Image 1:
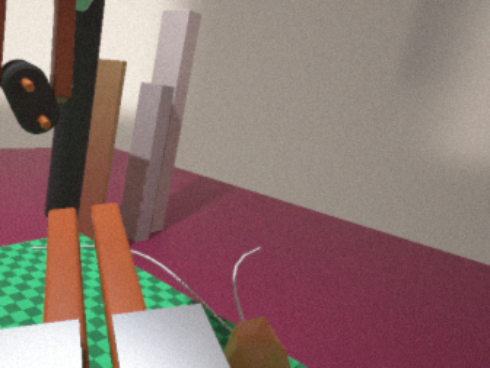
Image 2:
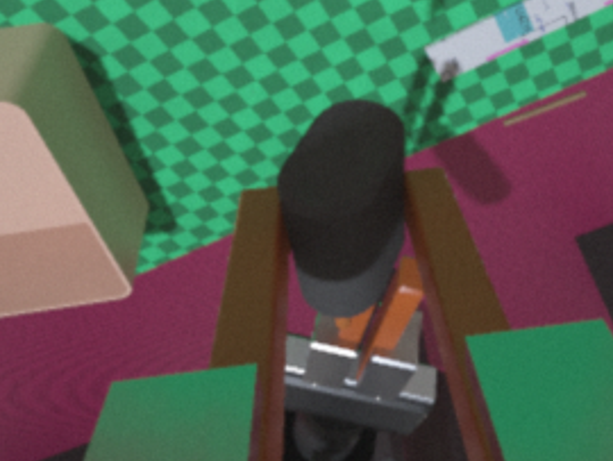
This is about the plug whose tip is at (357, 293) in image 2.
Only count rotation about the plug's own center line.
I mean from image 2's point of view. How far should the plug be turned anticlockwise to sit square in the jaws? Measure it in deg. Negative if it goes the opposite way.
30.3

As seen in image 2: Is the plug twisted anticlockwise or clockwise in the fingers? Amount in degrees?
clockwise, 30.3°

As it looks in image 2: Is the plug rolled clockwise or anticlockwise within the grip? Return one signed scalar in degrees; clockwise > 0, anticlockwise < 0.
30.3
